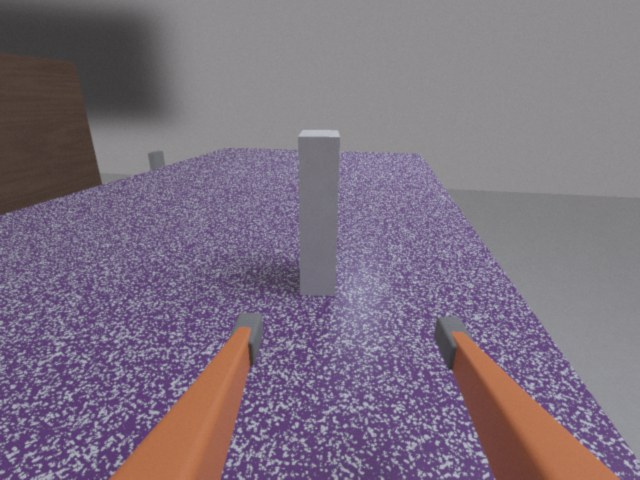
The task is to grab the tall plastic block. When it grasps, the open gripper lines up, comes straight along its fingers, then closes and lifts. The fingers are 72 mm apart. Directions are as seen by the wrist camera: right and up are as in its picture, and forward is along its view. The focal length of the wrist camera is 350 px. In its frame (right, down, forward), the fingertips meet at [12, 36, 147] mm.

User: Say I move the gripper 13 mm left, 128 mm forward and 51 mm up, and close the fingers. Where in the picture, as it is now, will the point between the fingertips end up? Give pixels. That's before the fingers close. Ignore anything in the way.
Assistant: [318, 221]

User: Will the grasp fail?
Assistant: No
